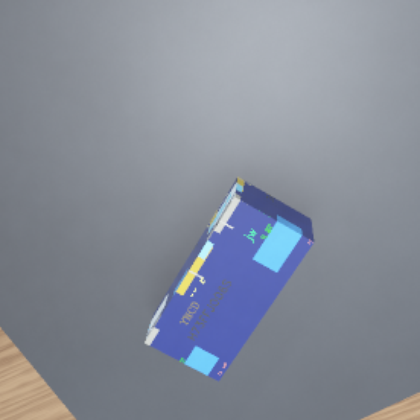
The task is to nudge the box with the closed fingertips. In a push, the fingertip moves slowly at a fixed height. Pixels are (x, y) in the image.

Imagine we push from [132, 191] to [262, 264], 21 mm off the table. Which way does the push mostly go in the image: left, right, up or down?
right

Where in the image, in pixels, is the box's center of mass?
[228, 280]

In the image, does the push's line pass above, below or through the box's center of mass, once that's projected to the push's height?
Above it

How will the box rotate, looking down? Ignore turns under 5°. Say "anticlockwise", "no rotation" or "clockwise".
clockwise
